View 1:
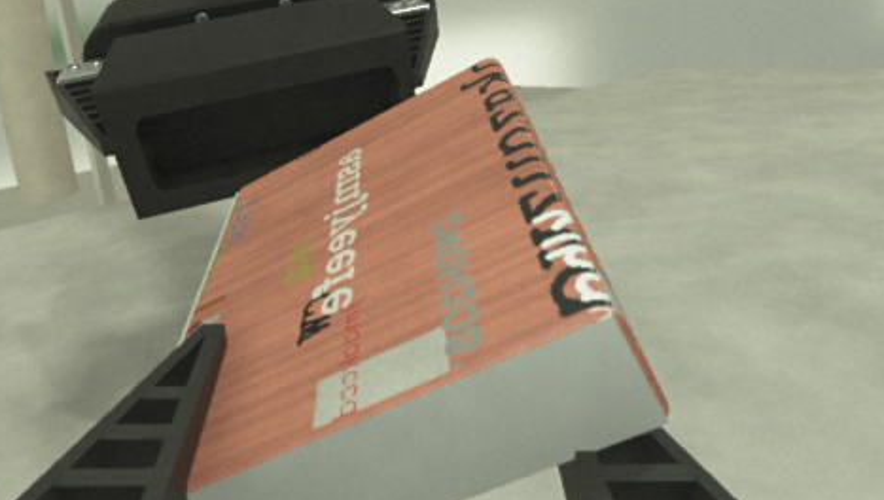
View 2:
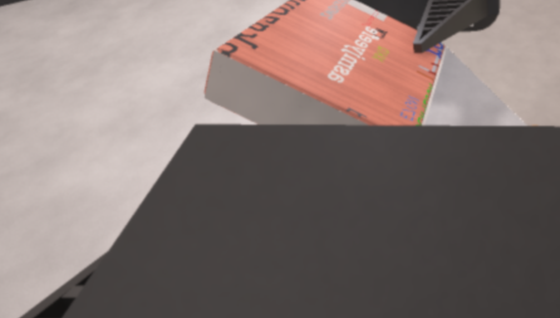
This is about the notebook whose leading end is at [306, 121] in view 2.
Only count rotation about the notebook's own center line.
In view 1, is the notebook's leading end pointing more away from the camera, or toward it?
away

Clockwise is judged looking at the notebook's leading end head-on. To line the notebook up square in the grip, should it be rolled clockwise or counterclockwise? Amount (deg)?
30.3 deg counterclockwise

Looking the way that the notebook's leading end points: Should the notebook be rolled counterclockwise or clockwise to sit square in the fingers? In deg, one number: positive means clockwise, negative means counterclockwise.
30.3

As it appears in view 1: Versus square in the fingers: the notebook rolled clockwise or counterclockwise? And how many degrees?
30.3 deg counterclockwise
